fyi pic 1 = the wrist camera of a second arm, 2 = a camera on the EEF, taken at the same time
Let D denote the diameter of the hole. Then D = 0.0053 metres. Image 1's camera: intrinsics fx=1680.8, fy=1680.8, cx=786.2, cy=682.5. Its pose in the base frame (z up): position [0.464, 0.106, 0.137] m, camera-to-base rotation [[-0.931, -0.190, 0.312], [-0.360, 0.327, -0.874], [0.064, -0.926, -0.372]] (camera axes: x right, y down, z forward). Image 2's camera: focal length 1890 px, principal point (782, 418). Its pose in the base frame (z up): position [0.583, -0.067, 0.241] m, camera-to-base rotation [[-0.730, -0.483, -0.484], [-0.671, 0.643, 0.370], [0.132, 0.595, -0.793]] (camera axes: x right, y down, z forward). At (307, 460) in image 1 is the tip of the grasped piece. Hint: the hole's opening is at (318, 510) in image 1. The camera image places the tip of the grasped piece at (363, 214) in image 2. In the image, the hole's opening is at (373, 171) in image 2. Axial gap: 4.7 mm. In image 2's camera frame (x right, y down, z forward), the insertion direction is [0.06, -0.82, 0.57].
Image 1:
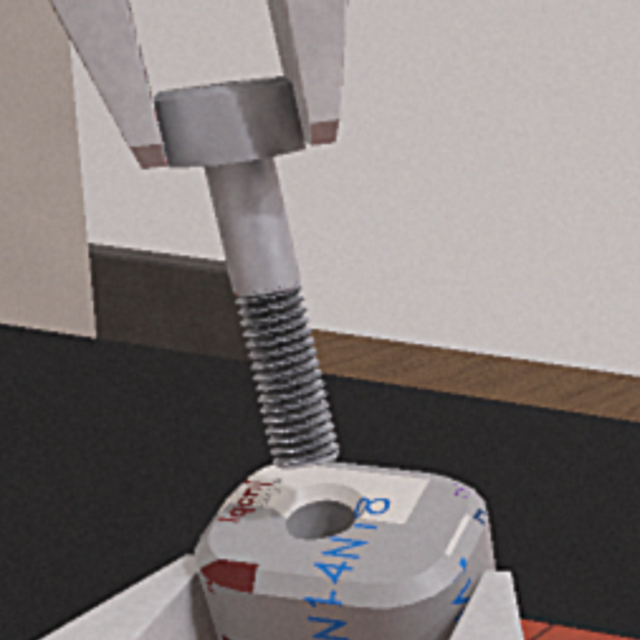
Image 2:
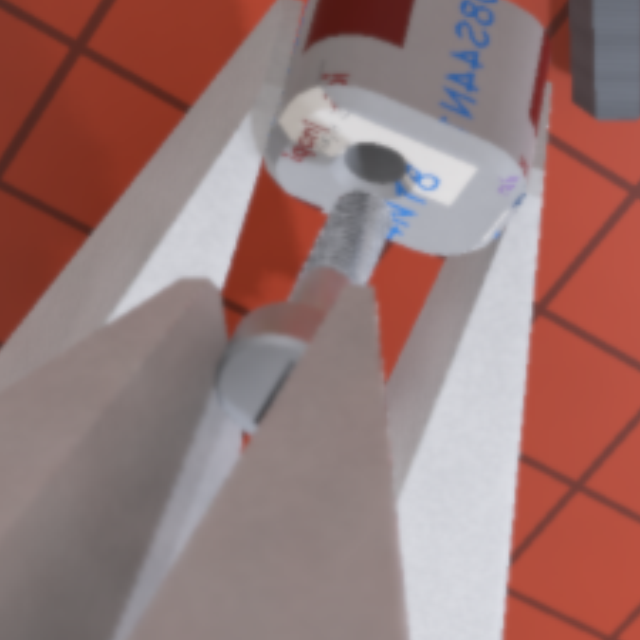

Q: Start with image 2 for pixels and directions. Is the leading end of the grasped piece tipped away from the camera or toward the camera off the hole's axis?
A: Away
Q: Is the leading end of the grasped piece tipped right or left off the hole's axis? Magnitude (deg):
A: Right, 6 degrees
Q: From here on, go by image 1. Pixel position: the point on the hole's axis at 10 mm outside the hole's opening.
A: (293, 401)
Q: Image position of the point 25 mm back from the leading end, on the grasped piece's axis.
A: (227, 113)
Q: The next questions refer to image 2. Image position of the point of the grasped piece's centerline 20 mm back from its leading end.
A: (303, 343)
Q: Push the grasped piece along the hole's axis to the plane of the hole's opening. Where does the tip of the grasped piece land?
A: (373, 171)
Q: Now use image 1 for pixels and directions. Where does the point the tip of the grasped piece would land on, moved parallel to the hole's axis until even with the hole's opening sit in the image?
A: (318, 510)
